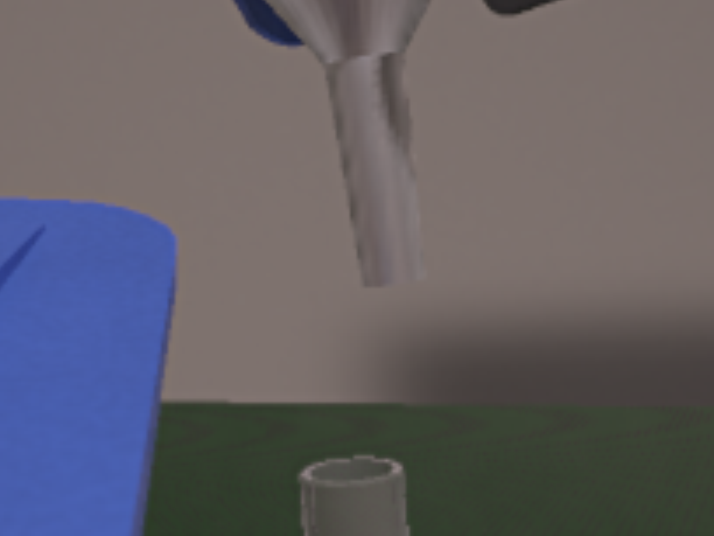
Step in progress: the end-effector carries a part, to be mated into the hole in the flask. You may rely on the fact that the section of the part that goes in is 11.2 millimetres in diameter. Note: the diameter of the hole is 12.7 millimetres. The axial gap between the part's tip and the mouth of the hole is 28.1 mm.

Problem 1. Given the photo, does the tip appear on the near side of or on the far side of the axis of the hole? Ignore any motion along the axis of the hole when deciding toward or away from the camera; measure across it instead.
near side

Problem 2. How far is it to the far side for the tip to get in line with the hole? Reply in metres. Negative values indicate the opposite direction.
0.0050

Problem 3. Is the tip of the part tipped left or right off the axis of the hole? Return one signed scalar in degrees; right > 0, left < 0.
3.9

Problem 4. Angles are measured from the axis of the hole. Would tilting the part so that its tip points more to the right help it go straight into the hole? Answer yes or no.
no

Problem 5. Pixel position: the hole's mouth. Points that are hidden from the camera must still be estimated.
(351, 469)

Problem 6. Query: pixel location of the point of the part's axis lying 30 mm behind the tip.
(364, 65)

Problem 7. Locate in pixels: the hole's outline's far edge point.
(351, 459)

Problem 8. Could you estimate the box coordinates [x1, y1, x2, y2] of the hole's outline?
[309, 459, 393, 481]

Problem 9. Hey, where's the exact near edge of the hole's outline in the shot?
(351, 480)

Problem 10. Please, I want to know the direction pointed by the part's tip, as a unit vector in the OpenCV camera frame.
[0.14, 0.98, 0.16]

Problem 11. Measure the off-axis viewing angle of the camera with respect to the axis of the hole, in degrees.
75.8°

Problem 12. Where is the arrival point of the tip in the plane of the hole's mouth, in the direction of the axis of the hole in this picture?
(406, 474)

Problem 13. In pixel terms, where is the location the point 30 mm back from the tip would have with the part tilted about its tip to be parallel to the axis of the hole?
(379, 64)
